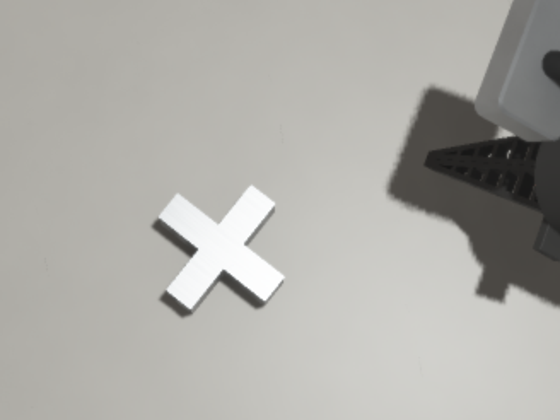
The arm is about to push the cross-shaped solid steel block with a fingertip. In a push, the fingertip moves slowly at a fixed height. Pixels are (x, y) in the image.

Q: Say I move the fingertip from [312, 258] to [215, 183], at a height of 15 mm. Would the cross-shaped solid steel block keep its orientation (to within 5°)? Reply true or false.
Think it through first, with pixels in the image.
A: In the image, it goes mostly left.
The center of mass is at [221, 250].
The push's line passes above the center of mass.
Pushing left, above the center of mass, turns it counterclockwise.
Answer: false
